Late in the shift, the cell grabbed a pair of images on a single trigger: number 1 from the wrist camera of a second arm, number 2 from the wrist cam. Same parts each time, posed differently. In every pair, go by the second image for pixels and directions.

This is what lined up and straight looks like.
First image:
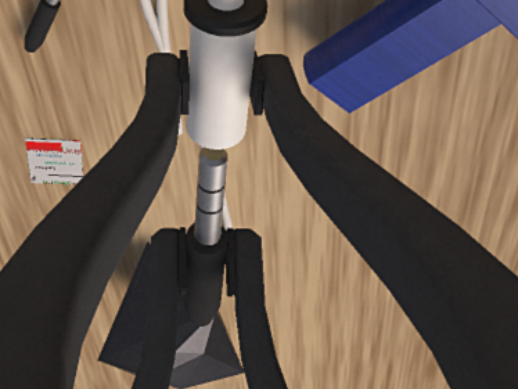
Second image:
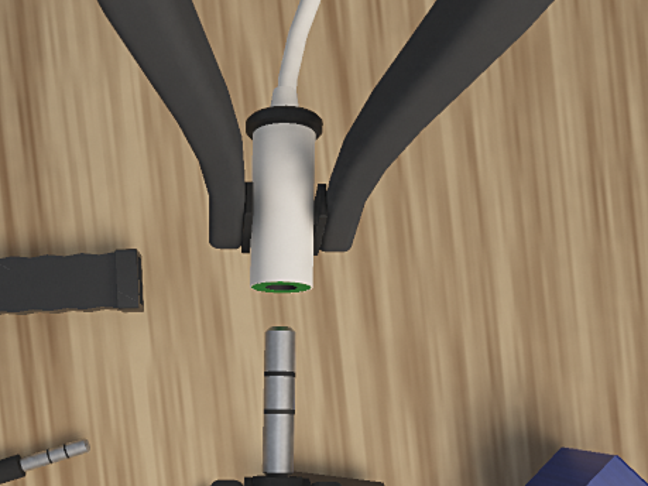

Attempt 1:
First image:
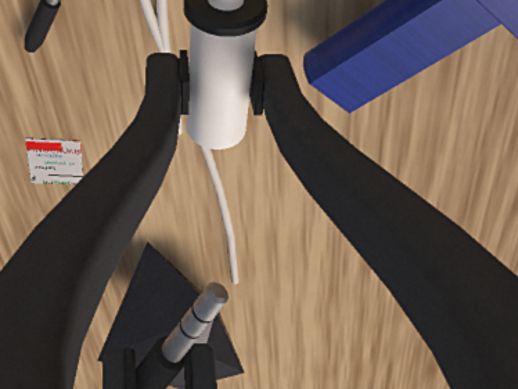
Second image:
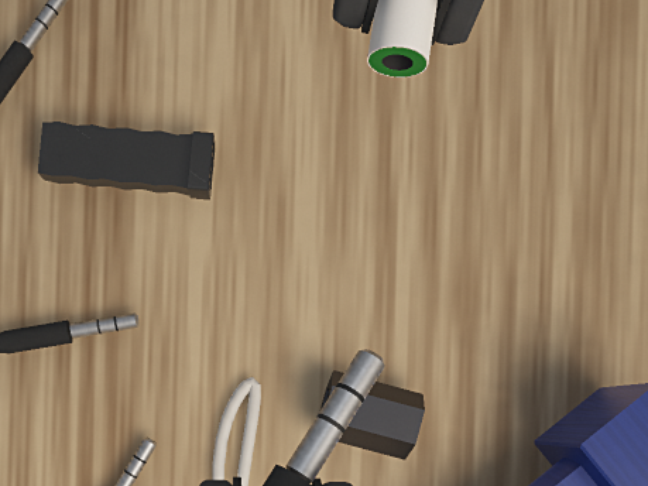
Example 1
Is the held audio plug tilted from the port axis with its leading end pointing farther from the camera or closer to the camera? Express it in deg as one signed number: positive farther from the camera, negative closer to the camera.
9
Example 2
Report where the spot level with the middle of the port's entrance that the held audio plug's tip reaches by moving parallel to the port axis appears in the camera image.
(417, 66)
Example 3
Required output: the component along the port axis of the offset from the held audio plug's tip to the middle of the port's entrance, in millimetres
61.8 mm

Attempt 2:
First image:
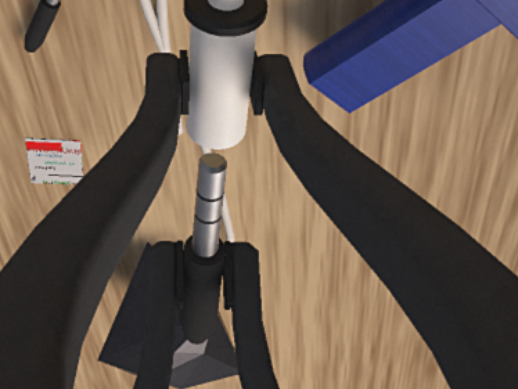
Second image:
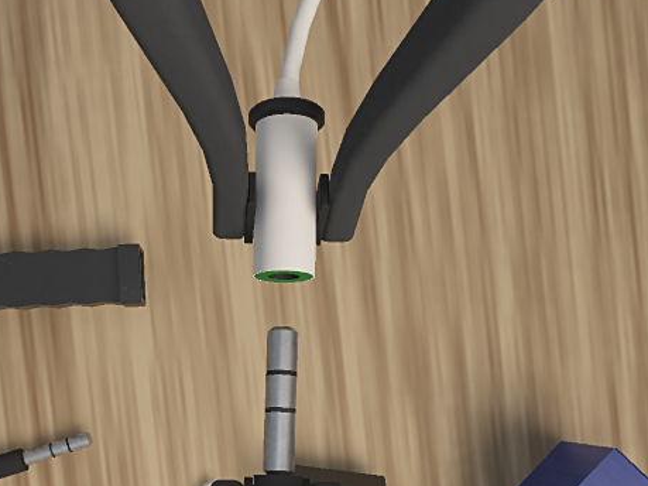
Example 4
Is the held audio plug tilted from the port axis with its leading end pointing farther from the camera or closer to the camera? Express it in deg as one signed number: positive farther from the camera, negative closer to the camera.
3
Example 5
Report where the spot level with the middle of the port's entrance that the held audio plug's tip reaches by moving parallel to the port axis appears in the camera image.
(283, 276)
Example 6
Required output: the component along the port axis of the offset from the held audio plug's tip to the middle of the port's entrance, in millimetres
10.6 mm

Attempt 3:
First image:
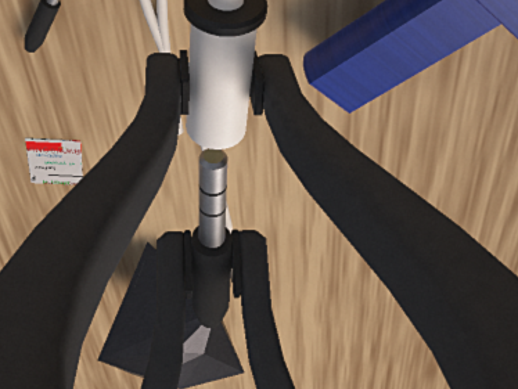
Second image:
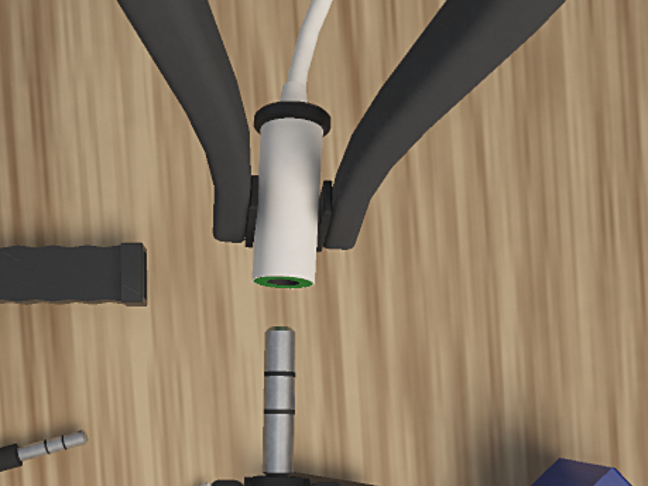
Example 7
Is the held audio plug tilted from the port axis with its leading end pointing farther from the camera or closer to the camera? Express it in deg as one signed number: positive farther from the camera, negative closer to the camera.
0
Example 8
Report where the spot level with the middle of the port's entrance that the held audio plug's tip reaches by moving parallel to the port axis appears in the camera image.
(283, 282)
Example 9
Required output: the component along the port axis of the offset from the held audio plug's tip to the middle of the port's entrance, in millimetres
9.2 mm

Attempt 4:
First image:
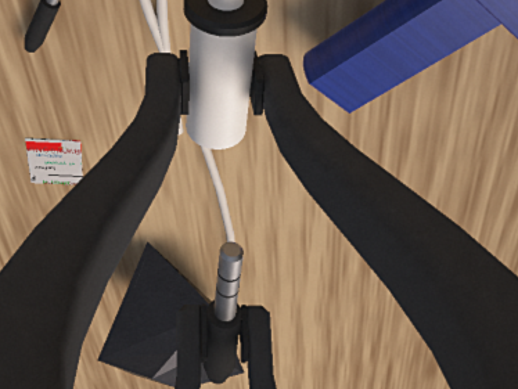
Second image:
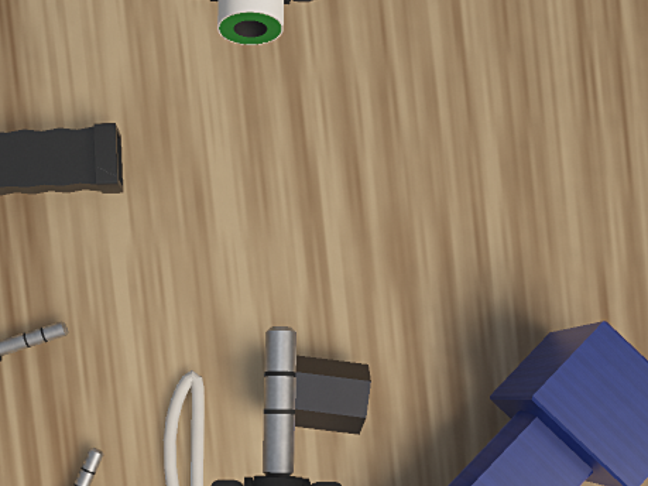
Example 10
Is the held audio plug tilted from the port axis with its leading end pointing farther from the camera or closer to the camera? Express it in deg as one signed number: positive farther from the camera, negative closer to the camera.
0
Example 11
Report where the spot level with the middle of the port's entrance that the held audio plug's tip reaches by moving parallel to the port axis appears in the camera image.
(286, 52)
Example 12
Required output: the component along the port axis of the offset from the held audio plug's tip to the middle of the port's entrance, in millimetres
56.3 mm
